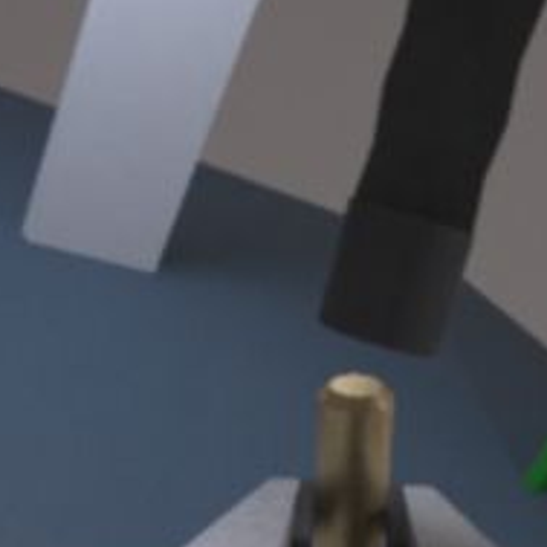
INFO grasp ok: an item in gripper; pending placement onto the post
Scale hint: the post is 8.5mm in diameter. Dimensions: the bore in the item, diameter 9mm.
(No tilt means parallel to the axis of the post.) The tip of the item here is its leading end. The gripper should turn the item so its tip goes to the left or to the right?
So the tip goes to the right.
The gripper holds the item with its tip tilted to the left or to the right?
The tip is tilted to the left.
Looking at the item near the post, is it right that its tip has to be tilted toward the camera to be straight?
No
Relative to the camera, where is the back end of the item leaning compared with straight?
Away from the camera
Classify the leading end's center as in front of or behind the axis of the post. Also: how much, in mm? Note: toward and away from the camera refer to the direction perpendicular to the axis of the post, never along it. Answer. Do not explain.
0.1 mm in front
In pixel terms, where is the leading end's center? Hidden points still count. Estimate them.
(377, 338)
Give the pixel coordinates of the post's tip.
(356, 385)
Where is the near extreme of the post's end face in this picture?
(355, 395)
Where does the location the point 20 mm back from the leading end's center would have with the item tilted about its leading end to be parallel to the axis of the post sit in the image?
(390, 134)
